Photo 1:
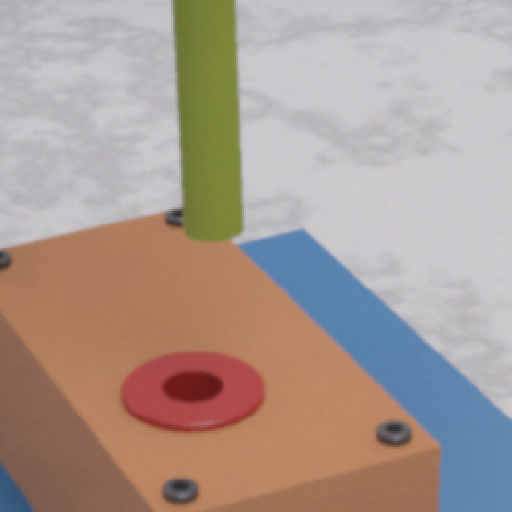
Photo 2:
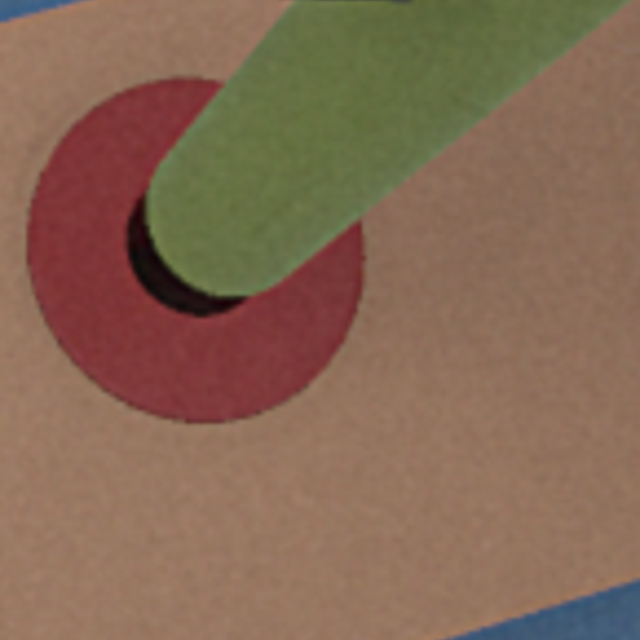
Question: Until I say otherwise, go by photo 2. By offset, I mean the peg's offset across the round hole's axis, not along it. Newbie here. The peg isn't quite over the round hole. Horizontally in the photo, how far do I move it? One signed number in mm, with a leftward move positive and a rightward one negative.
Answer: -2.3 mm

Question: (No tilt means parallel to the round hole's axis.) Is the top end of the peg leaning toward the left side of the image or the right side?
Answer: Right side

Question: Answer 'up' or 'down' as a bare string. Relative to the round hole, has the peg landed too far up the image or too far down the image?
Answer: down

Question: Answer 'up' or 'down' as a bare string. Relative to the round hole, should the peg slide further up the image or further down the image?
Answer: up
